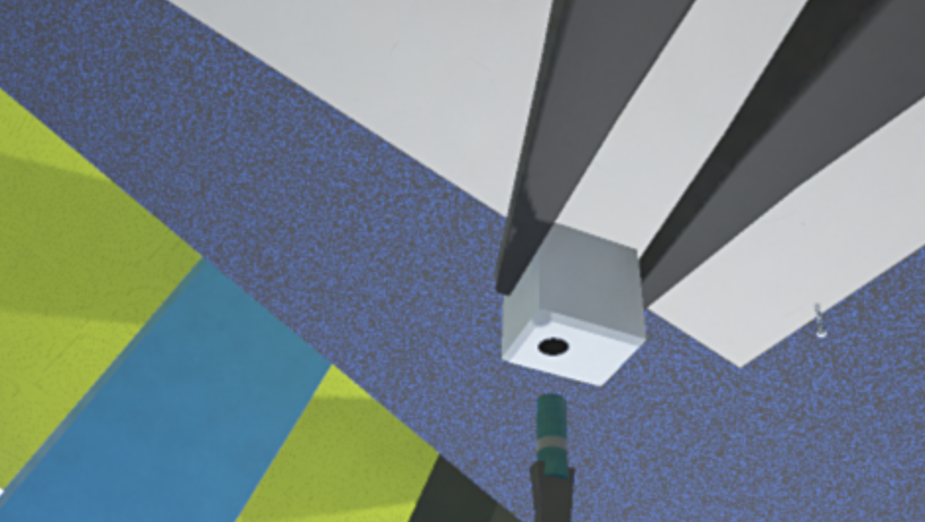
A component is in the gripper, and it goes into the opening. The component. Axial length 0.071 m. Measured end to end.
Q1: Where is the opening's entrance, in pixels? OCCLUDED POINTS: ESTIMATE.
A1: (553, 347)
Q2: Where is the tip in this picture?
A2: (551, 400)
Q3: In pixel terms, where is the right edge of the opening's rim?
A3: (569, 346)
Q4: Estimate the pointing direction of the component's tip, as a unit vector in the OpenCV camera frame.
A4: [0.03, -0.82, 0.57]
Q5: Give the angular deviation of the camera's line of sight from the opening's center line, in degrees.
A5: 54°
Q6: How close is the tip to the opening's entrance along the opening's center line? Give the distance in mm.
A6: 15.7 mm
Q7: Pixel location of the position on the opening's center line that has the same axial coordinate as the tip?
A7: (554, 403)
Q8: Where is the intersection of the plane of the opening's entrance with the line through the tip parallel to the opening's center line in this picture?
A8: (550, 344)
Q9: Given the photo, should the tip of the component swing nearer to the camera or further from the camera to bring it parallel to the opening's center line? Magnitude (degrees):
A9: 0°
